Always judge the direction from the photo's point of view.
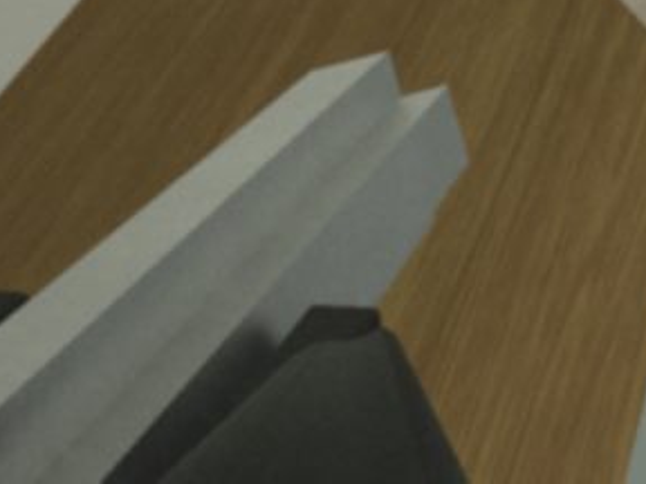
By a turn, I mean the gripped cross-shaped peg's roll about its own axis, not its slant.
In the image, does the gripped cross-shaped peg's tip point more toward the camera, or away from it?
Away
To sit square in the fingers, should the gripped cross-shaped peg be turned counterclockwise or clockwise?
Clockwise
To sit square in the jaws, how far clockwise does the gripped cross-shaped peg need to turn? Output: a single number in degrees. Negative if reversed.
17
